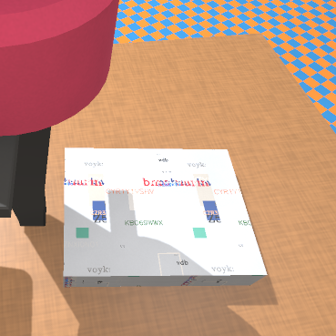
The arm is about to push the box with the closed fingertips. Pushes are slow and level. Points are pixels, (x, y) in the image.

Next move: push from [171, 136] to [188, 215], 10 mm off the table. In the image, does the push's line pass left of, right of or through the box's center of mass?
Right of it

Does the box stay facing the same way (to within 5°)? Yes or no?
No
